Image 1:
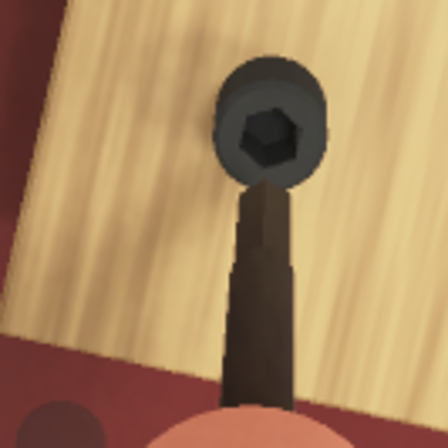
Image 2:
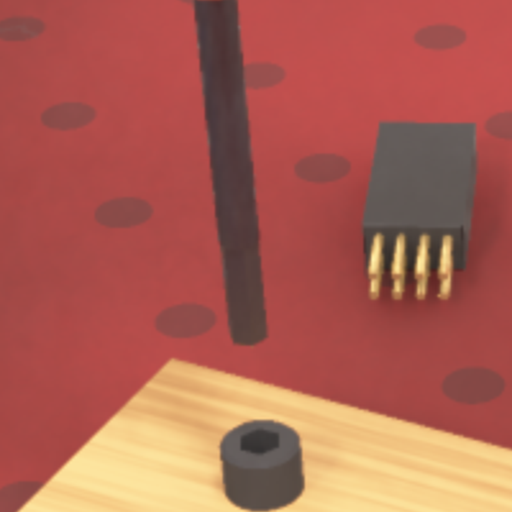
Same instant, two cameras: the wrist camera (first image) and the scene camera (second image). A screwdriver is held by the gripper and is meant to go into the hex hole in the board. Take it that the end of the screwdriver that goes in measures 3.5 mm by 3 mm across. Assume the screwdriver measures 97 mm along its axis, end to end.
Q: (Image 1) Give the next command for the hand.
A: Roll the screwdriver 13° clockwise, as seen from its rear end. Then guide it straight in.
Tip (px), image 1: [265, 207]
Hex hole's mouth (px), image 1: [270, 138]
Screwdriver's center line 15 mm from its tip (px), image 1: [260, 319]
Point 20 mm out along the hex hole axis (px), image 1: [264, 269]
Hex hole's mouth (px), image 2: [259, 440]
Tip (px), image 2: [248, 337]
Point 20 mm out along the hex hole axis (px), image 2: [240, 250]
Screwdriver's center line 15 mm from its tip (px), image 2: [233, 187]
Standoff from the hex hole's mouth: 11.0 mm
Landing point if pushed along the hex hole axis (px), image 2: [259, 439]
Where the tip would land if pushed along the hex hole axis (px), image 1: [268, 140]
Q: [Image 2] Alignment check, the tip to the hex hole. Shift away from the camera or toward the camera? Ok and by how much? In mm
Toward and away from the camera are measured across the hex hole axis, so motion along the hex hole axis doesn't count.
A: 0.2 mm toward
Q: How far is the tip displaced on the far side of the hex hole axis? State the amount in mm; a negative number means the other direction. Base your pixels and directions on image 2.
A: +0.2
